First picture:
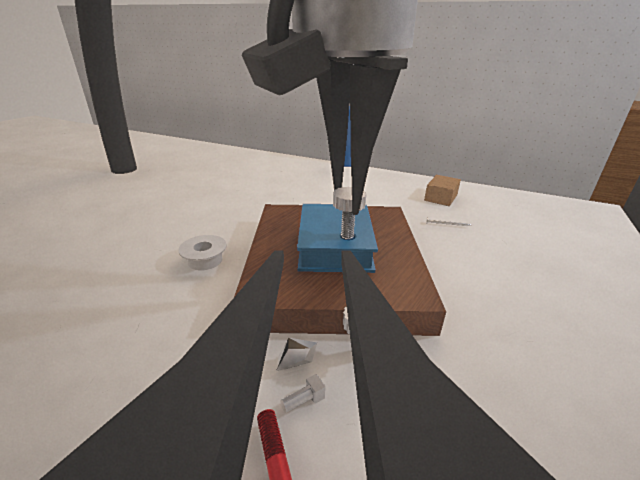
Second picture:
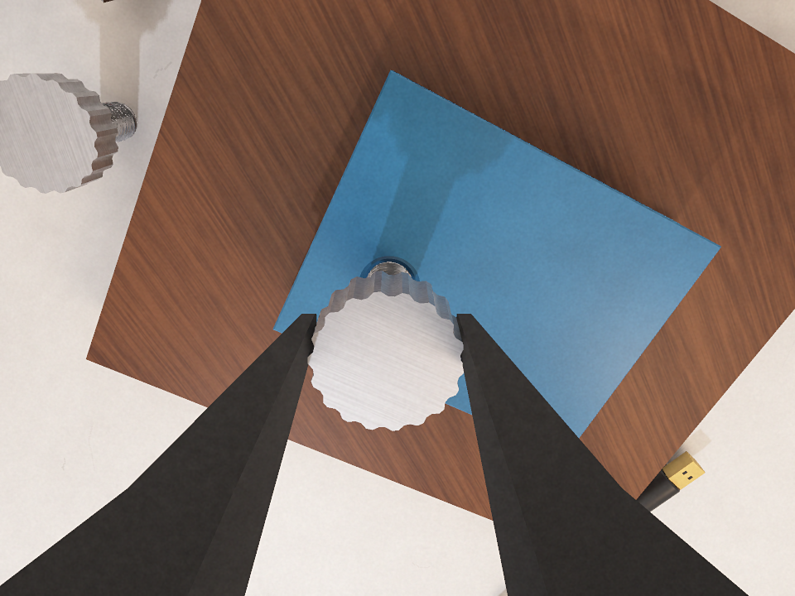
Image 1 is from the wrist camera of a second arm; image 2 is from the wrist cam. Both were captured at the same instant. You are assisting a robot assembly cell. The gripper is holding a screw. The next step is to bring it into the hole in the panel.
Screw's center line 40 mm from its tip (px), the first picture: (349, 196)
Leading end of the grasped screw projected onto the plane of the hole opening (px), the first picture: (347, 236)
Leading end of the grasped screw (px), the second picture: (389, 282)
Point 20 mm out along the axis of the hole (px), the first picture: (349, 216)
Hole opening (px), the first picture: (348, 235)
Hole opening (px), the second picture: (389, 285)
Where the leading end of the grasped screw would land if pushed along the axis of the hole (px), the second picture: (389, 282)
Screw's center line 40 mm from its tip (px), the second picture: (386, 357)
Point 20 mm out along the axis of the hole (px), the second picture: (388, 317)

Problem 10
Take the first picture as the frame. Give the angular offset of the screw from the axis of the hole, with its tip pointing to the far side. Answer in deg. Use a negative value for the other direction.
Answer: -0.1

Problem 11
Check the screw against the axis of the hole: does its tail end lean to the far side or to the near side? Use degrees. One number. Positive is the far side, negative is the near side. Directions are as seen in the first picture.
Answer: +0.1
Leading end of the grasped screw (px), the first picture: (347, 235)
